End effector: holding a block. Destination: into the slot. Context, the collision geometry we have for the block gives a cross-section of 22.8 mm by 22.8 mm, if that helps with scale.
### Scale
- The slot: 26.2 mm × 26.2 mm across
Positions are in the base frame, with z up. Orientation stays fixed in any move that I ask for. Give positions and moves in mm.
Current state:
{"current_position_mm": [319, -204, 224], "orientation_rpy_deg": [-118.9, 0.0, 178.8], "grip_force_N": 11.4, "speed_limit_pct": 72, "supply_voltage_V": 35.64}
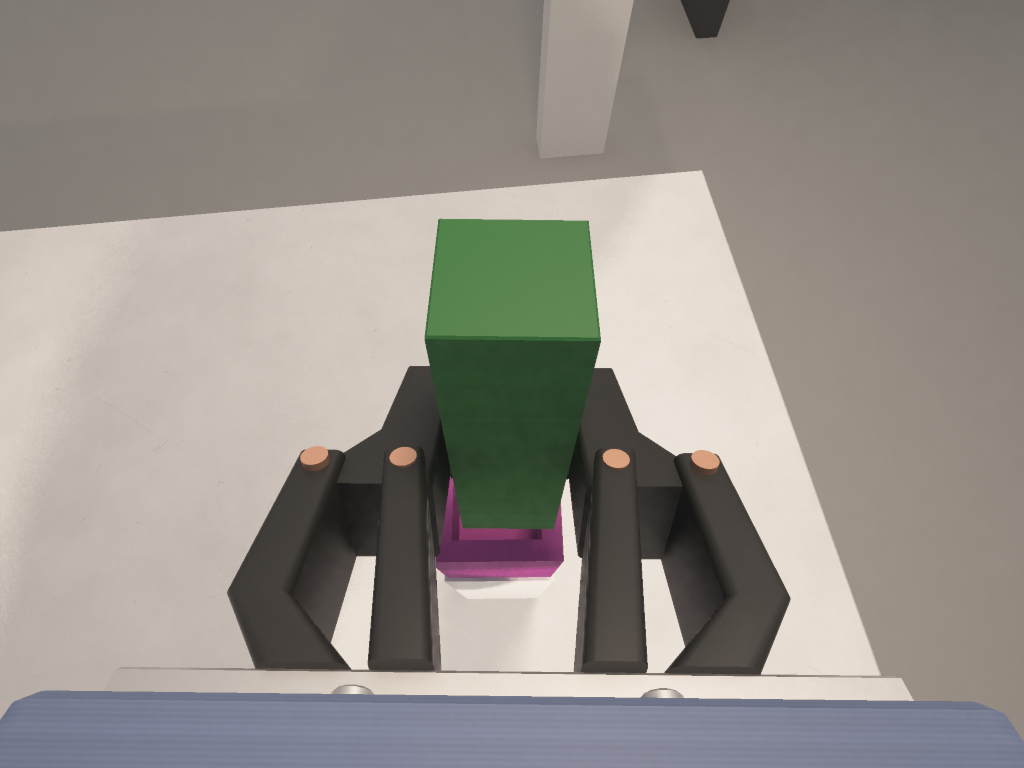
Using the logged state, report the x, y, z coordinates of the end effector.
[319, -204, 224]
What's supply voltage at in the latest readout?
35.64 V
